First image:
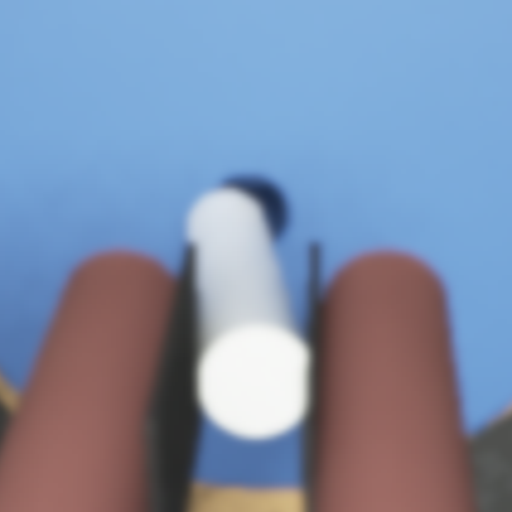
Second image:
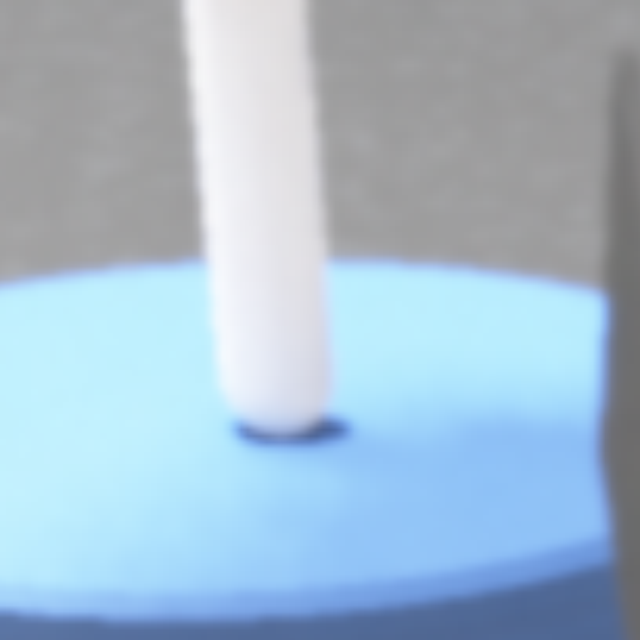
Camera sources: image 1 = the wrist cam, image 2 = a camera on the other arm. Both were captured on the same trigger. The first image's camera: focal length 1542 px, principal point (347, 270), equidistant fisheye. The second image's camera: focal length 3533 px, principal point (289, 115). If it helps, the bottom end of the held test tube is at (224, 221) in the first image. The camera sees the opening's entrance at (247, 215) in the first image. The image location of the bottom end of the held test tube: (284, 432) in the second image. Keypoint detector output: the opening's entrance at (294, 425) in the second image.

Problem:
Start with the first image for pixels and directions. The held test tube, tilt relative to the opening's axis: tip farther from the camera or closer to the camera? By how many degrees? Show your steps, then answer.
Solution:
Tip at (224, 221)
50 mm back along its center line: (252, 358)
If it were straight, that would be at (207, 420)
The difference has a component of 62.7 px closer to the camera
At about 11.4 px/mm, that's 62.7 / 11.4 = 5.5 mm
Its rear end leans asin(5.5 / 50) = 6° that way, so its tip points farther from the camera
Answer: 6° farther
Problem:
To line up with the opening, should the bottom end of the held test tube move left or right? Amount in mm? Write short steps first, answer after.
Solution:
Tip at (224, 221), opening at (247, 215)
Gap along the axis ≈ 0.3 mm
Pushed straight in, it lands at (224, 220)
Its miss has a component of 23.2 px left
Scale that way ≈ 9.06 px/mm
Offset = 23.2 / 9.06 = 2.6 mm
Answer: 2.6 mm right
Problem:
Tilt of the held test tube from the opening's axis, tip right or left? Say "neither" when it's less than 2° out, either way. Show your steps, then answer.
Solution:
Tip at (224, 221)
50 mm back along its center line: (252, 358)
If it were straight, that would be at (207, 420)
The difference has a component of 41.2 px right
At about 12.57 px/mm, that's 41.2 / 12.57 = 3.3 mm
Its rear end leans asin(3.3 / 50) = 4° that way, so its tip points left
Answer: left
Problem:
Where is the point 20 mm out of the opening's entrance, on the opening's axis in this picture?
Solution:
(245, 279)
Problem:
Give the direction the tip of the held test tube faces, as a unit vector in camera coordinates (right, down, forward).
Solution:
[-0.12, -0.25, 0.96]
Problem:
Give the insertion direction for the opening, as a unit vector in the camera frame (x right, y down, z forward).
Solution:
[-0.05, -0.35, 0.94]
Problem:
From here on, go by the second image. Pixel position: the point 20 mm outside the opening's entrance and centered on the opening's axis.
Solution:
(286, 164)
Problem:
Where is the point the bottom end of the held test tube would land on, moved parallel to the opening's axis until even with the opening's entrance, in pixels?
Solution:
(284, 436)
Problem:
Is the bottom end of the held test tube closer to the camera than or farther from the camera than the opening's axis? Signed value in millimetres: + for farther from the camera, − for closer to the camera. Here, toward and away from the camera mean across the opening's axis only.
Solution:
-2.5
